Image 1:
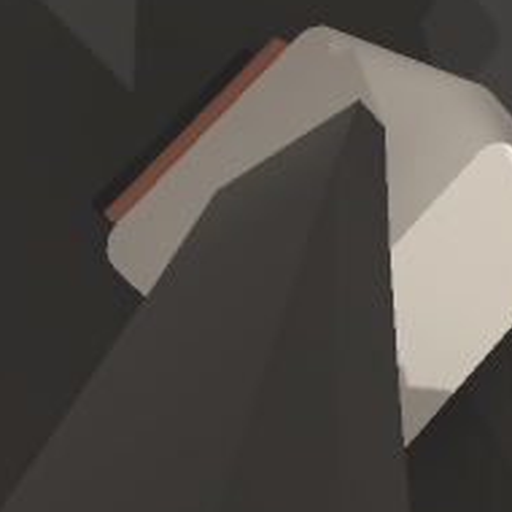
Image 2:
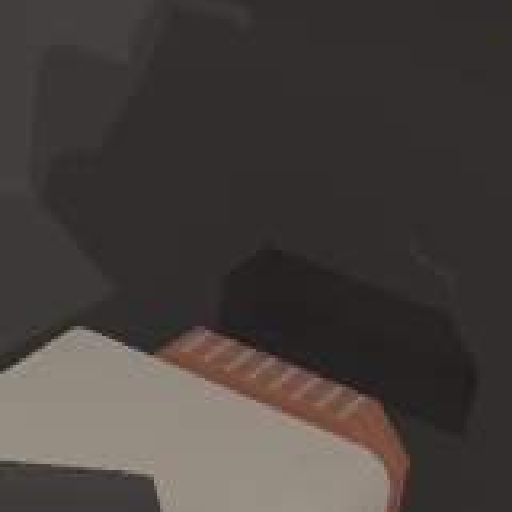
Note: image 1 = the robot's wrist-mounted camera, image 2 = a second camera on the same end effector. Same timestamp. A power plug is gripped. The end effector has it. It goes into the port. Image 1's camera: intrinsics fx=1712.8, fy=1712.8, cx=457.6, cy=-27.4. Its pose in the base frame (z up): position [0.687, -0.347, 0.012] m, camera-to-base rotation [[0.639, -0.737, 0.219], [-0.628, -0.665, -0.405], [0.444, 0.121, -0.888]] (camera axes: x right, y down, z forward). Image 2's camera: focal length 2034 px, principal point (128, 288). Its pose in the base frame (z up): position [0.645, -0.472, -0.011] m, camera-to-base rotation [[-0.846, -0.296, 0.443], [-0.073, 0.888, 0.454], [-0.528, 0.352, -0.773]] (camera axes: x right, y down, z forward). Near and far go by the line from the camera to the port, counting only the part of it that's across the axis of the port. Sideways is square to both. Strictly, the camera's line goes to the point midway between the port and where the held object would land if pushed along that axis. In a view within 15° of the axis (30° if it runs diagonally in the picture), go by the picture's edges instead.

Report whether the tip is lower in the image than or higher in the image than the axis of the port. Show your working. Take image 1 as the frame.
Tip at (222, 156), port at (206, 152)
Gap along the axis ≈ 9.2 mm
Pushed straight in, it lands at (188, 133)
Its miss has a component of 20.8 px up in the image
Scale that way ≈ 11.2 px/mm
Offset = 20.8 / 11.2 = 1.9 mm
=> Higher
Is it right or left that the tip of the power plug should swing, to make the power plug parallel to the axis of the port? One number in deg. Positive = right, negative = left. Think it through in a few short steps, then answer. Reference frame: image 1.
Tip at (222, 156)
30 mm back along its center line: (373, 253)
If it were straight, that would be at (367, 254)
The difference has a component of 6.0 px right
At about 13.91 px/mm, that's 6.0 / 13.91 = 0.4 mm
Its back end leans asin(0.4 / 30) = 1° that way, so its tip points left
=> +1
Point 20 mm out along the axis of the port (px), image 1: (287, 208)
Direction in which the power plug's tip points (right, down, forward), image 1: [-0.46, -0.12, 0.88]
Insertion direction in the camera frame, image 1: [-0.44, -0.12, 0.89]
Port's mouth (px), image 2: (346, 333)
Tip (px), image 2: (278, 414)
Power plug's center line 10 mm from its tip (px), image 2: (204, 475)
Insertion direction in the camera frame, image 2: [0.53, -0.35, 0.77]
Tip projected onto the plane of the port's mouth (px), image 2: (339, 362)
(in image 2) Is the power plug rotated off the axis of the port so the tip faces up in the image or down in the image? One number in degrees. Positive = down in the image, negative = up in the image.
+1
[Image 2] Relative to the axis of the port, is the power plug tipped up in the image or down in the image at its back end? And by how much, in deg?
Up, 1°
